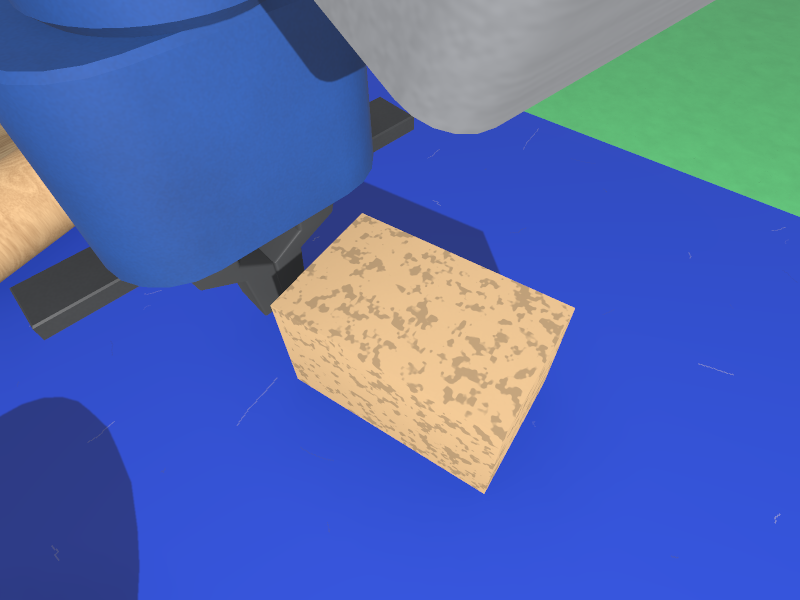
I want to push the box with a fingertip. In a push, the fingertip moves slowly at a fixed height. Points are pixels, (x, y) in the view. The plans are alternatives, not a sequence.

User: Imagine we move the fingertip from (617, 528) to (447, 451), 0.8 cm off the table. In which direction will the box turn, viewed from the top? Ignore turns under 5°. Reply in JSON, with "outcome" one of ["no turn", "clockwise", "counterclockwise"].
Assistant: {"outcome": "clockwise"}

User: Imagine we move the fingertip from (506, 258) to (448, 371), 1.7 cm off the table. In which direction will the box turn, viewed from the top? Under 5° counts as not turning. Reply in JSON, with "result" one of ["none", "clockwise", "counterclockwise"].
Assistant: {"result": "clockwise"}

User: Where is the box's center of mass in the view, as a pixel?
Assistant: (420, 347)

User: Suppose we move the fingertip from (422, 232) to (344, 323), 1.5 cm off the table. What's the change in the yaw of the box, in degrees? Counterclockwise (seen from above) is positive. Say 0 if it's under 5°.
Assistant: 49

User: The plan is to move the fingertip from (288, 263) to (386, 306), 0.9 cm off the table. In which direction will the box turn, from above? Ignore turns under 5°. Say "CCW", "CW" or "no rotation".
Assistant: CW

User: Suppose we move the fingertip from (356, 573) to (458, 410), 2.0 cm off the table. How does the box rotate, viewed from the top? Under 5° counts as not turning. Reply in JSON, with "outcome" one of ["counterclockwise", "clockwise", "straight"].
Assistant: {"outcome": "counterclockwise"}
